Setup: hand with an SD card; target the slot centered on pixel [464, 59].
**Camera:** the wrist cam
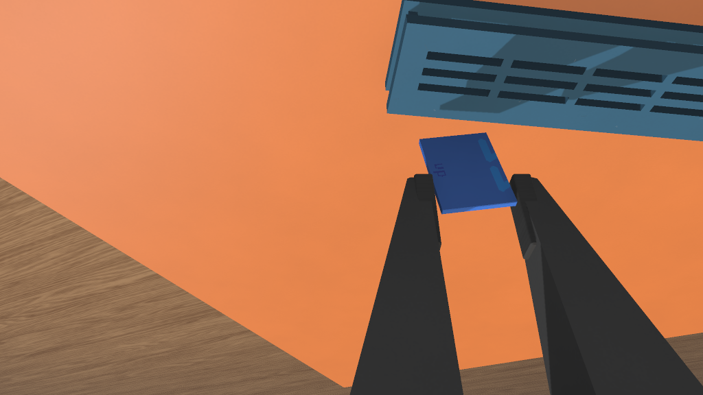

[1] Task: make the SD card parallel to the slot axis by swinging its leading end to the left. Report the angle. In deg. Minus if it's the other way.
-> -8
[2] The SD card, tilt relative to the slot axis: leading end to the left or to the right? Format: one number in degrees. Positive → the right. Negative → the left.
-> -8
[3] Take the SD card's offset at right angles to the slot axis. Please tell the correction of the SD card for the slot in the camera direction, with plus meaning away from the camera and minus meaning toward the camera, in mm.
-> -24.3 mm
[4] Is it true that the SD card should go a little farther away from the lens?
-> No
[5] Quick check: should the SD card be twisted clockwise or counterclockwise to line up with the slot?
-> clockwise
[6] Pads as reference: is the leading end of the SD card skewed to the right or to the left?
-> Left
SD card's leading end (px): (452, 137)
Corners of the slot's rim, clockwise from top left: (428, 51), (503, 58), (500, 66), (425, 59)
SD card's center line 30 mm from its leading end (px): (477, 203)
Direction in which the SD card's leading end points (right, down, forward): [-0.14, -0.77, 0.62]
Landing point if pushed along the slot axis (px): (449, 119)
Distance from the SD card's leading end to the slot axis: 25.9 mm
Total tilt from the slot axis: 8 deg
